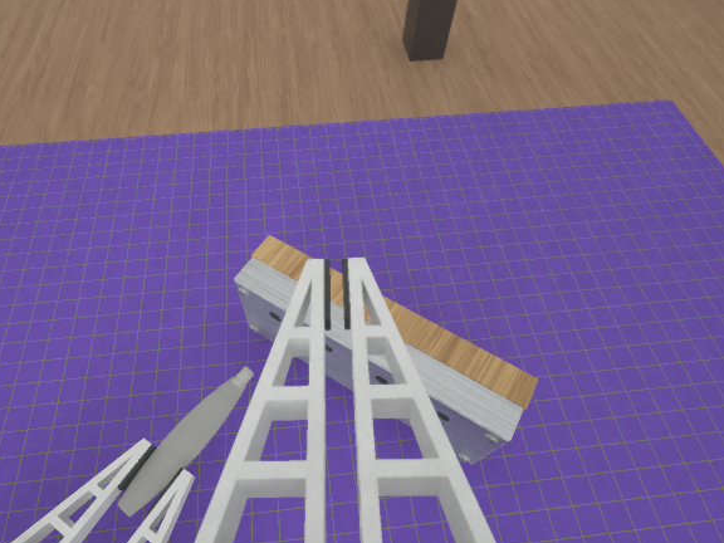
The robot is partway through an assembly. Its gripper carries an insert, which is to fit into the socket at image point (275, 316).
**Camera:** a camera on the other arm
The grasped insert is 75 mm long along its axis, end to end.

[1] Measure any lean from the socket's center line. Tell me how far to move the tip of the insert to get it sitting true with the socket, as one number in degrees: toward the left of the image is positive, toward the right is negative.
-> 5.0°

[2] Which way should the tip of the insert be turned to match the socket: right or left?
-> Left

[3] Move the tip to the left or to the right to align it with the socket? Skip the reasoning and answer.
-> Left

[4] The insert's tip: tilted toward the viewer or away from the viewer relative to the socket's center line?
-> Toward

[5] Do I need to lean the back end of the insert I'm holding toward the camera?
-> Yes.

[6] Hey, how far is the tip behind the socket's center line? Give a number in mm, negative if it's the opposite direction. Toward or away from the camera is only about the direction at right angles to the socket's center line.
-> 11

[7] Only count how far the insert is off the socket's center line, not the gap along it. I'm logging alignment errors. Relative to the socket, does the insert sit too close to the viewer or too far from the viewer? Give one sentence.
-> It sits too far from the viewer.
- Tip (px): (249, 370)
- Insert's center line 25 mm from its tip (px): (211, 412)
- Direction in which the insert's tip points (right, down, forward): [0.62, -0.67, 0.41]
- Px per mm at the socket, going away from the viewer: 0.7
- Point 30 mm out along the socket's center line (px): (235, 367)
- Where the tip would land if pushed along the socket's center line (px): (280, 330)
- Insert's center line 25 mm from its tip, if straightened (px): (215, 415)
